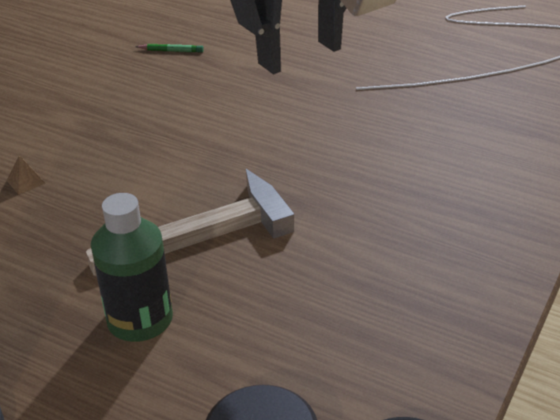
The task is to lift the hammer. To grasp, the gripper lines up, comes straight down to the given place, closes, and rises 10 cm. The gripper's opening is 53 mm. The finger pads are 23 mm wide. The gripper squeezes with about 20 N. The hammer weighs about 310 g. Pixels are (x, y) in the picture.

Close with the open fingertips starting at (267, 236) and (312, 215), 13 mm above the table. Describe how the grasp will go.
It's held firmly, and lifts cleanly.
